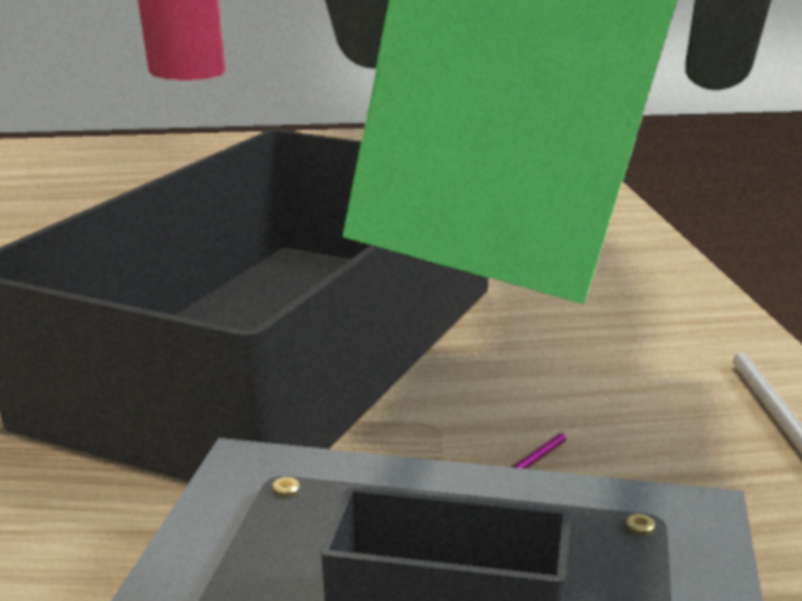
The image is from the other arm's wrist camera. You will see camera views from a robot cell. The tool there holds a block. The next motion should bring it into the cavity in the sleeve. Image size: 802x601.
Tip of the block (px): (470, 267)
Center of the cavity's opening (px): (449, 531)
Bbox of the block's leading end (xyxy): [343, 235, 587, 304]
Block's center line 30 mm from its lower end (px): (529, 36)
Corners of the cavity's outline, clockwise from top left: (352, 491), (563, 513), (557, 576), (328, 550)
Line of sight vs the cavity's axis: 54°
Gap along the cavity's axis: 38 mm
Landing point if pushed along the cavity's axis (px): (461, 484)
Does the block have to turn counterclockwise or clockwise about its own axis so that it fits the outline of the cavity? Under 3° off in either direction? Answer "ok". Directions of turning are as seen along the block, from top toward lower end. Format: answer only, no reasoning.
Counterclockwise
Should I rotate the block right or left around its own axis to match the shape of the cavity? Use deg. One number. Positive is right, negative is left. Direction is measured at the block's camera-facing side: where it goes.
4
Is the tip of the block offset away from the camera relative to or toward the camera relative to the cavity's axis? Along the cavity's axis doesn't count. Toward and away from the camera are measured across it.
Away
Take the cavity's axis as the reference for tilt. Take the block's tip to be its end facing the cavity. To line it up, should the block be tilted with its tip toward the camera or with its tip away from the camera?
Tilt it 16° with its tip away from the camera.
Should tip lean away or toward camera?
away
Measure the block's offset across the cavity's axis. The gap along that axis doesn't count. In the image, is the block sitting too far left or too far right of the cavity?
Right
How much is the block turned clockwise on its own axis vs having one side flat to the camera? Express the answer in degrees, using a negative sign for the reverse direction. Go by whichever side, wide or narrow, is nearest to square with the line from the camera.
7
